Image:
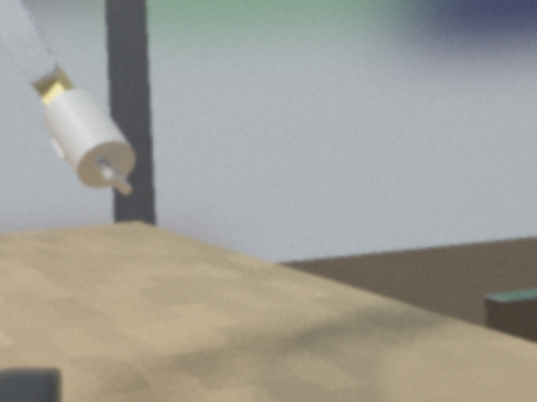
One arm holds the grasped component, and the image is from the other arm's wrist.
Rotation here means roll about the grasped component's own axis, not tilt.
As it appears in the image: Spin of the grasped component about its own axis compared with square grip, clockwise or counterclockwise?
counterclockwise
